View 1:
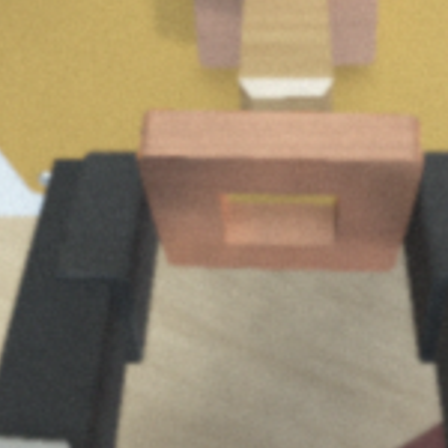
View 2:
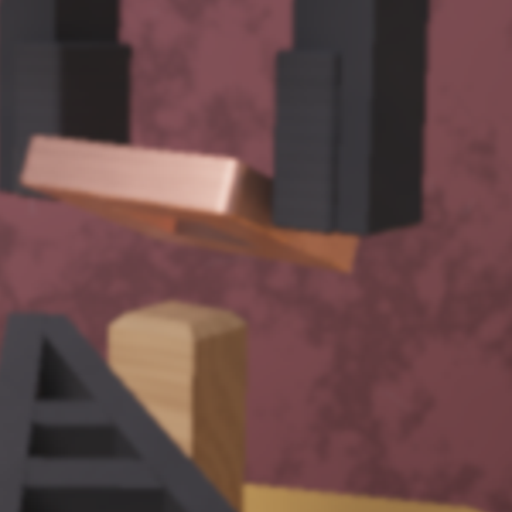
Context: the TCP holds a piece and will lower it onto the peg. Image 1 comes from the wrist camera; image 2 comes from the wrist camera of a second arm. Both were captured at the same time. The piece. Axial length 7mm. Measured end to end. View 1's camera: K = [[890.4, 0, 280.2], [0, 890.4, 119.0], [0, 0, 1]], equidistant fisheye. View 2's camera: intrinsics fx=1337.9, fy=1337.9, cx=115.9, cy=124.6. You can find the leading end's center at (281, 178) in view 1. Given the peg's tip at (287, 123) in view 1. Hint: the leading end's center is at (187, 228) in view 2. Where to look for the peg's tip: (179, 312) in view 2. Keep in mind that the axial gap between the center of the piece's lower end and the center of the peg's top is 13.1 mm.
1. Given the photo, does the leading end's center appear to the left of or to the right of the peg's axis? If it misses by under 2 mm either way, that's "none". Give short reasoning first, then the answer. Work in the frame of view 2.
Leading end at (187, 228), peg at (179, 312)
Gap along the axis ≈ 13.1 mm
Pushed straight on, it lands at (185, 312)
Its miss has a component of 6.2 px to the right
Scale that way ≈ 6.48 px/mm
Offset = 6.2 / 6.48 = 1.0 mm
Answer: none

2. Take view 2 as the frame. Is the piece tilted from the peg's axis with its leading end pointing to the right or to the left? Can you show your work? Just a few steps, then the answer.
Leading end at (187, 228)
10 mm back along its center line: (202, 166)
If it were straight, that would be at (188, 163)
The difference has a component of 14.1 px to the right
At about 6.51 px/mm, that's 14.1 / 6.51 = 2.2 mm
Its back end leans asin(2.2 / 10) = 13° that way, so its leading end points to the left
Answer: Left

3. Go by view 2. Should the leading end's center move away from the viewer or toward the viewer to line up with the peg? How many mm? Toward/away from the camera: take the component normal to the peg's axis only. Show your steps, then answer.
View 2: leading end at (187, 228), peg at (179, 312)
View 1: leading end at (281, 178), peg at (287, 123)
Let g be the gap along the axis, d the offset away from view 2's camera, and s the offset to the right in view 2
s ≈ 1.0 mm
In view 2 it looks 12.7 mm out along the axis: 0.98 g + 0.21 d = 12.7
In view 1 it looks -0.9 mm across the axis (right is positive): 0.57 d - 0.82 s = -0.9
Solving: g = 13.0 mm, d = -0.1 mm
Answer: 0.1 mm away

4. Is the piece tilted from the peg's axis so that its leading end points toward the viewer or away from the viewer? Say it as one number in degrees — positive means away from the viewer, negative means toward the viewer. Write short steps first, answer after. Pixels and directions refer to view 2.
If it were straight, the piece would be seen about 81° from end-on
It's seen about 97° from end-on
Its back end leans 97 - 81 = 16° away from the viewer, so its leading end points toward the viewer
Answer: -16

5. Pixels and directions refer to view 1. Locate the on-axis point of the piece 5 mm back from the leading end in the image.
(280, 206)

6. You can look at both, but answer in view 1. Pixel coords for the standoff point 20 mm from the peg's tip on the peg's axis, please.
(287, 207)

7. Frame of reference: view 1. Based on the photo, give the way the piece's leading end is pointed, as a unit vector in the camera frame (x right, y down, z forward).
[0.03, -0.85, 0.53]

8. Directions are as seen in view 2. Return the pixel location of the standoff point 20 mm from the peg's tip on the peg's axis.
(182, 183)

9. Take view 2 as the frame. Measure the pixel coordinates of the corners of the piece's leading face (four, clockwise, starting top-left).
(15, 182), (227, 214), (354, 274), (156, 239)

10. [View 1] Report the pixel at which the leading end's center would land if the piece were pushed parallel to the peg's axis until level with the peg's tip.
(281, 125)
